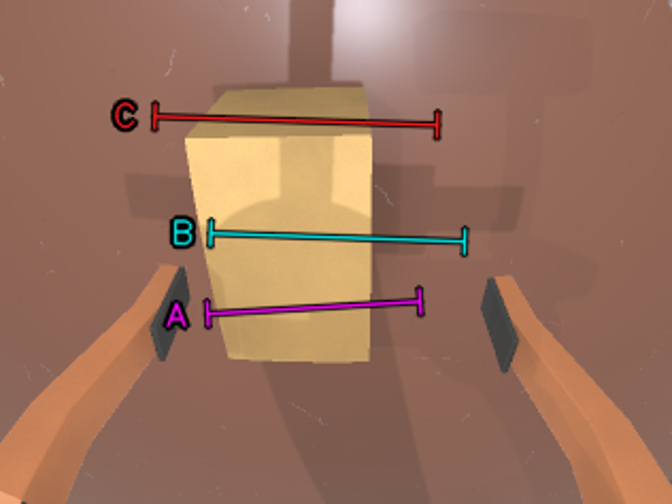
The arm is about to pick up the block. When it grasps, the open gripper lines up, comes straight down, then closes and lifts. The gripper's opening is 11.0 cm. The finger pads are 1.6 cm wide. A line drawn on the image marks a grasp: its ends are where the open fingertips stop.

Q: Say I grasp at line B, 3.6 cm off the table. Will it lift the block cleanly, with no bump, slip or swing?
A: Yes.
